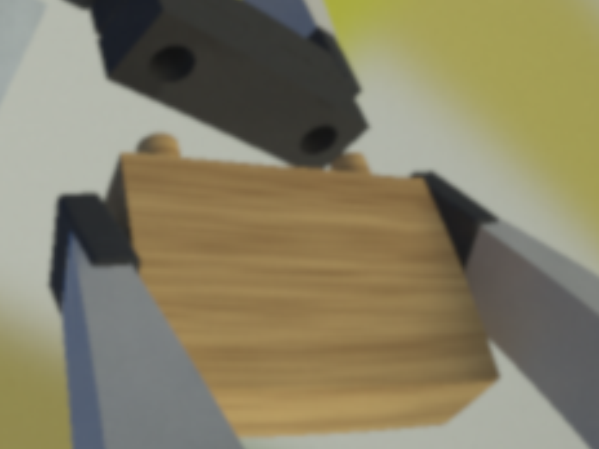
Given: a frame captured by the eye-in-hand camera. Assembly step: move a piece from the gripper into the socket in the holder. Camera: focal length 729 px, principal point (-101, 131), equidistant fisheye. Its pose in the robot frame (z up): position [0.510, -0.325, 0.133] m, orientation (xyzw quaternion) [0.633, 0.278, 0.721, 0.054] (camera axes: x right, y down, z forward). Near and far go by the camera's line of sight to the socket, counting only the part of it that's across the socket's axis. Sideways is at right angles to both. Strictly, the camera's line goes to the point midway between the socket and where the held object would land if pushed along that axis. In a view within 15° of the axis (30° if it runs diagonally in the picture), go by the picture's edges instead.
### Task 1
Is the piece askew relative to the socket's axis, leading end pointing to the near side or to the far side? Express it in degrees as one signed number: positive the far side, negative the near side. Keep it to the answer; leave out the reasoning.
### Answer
3
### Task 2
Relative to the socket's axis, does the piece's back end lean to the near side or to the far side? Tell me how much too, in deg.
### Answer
Near side, 3°
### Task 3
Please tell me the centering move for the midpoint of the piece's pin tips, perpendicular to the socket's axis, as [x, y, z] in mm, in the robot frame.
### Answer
[-5.5, 1.8, -3.9]
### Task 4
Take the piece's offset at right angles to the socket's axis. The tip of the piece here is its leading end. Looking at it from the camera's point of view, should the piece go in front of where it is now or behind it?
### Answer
front
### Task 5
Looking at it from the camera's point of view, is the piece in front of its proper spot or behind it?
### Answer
behind
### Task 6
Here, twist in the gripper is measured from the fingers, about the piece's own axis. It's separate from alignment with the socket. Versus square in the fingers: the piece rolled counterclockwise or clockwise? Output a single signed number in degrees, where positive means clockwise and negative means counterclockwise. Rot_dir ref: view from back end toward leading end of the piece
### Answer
1
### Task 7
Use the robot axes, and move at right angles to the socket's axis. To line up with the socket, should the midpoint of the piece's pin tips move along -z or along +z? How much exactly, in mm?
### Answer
-z, 3.9 mm
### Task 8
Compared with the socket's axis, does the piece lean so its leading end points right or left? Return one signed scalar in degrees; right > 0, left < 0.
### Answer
2
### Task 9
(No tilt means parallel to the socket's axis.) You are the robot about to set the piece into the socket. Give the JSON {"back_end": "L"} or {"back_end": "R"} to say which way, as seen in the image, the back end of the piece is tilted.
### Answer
{"back_end": "L"}
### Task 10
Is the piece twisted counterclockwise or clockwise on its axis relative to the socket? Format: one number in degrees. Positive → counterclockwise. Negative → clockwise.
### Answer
23
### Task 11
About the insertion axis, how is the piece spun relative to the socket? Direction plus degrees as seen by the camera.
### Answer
CCW 23°
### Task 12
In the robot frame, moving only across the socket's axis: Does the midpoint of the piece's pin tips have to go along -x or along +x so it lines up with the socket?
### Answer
-x
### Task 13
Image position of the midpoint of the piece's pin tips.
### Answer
(257, 155)
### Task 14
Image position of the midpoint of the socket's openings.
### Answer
(252, 105)
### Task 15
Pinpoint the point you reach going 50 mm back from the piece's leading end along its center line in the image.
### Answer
(323, 411)
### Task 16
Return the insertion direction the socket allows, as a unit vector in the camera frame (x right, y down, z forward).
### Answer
[0.05, -0.71, 0.70]
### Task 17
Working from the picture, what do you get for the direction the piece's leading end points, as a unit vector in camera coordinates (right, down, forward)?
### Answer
[0.10, -0.69, 0.71]
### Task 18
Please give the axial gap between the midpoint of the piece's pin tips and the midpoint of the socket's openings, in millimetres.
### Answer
5.9 mm
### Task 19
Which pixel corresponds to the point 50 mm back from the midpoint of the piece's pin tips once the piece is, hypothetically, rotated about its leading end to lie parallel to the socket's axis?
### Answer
(335, 413)
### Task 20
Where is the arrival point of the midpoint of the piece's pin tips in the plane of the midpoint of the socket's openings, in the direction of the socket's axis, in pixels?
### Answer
(248, 132)
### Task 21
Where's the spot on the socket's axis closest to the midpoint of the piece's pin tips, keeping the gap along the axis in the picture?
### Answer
(261, 128)
